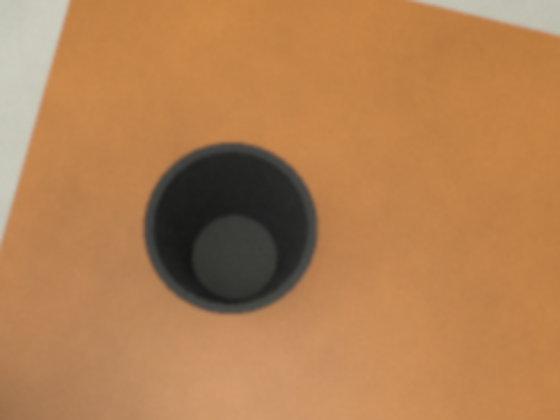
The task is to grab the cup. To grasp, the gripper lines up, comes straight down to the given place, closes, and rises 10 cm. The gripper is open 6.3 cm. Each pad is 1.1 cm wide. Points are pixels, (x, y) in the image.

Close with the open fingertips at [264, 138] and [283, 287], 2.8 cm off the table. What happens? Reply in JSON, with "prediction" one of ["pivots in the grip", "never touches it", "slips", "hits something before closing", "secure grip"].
{"prediction": "hits something before closing"}
